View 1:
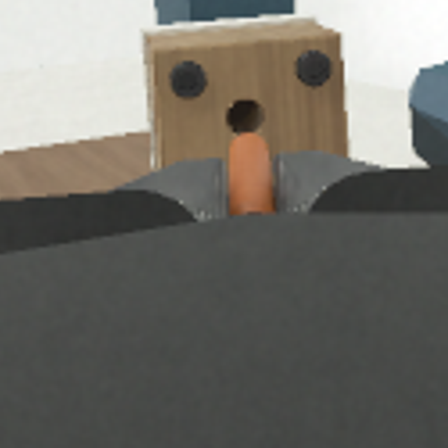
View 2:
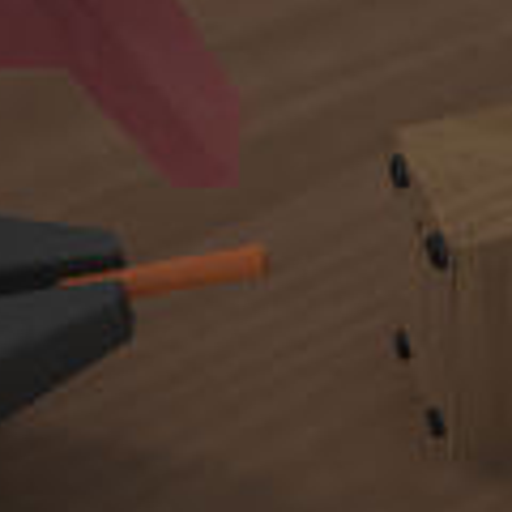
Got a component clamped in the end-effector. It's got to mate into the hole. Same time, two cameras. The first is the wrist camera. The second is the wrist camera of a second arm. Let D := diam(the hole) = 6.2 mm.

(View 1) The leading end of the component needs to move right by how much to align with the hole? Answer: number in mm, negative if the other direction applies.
2.9
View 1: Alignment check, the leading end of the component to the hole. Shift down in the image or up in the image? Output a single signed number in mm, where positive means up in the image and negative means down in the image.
0.3
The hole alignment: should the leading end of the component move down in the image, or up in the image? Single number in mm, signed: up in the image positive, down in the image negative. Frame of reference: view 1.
0.3
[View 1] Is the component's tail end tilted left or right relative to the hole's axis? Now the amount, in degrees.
6.1° left
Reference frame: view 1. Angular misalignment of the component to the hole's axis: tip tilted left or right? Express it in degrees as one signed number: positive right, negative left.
6.1
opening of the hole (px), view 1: (245, 117)
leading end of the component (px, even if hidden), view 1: (248, 151)
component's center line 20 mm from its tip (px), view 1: (250, 185)
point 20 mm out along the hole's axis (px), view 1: (261, 138)
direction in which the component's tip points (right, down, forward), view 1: [-0.07, -0.07, 0.99]
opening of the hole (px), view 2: (419, 233)
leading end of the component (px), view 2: (267, 259)
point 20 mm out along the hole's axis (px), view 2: (313, 259)
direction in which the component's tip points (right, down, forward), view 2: [0.96, -0.17, 0.21]
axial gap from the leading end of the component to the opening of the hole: 27.8 mm
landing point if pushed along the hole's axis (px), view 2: (414, 223)
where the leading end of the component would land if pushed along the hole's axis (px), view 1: (228, 119)
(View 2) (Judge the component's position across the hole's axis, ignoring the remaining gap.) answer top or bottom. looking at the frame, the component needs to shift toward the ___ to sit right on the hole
bottom
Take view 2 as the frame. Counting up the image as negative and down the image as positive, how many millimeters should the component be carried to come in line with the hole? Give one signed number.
+2.0 mm
